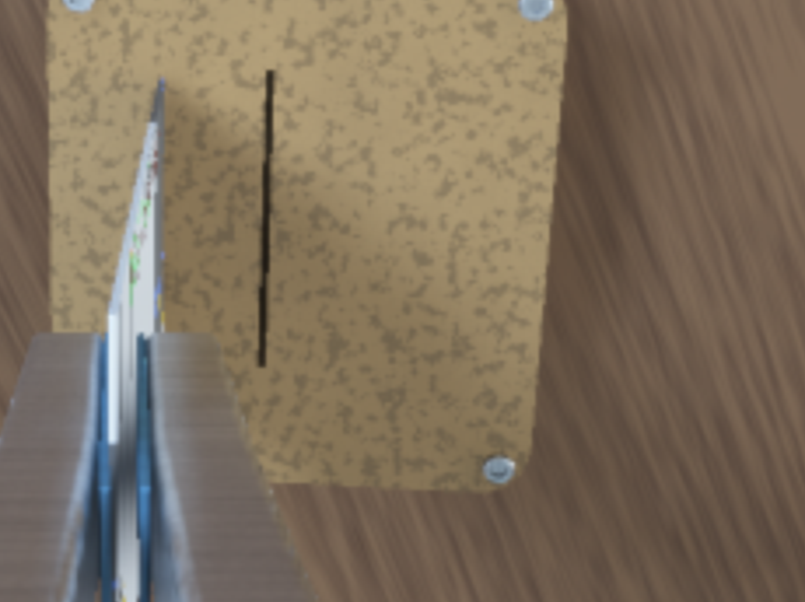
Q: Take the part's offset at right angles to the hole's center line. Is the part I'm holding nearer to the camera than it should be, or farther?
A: It's farther than it should be.

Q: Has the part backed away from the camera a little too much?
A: Yes

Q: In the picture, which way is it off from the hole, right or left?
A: left

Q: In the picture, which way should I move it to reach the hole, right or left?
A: right

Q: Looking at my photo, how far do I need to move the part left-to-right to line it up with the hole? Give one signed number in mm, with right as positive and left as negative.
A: +18 mm
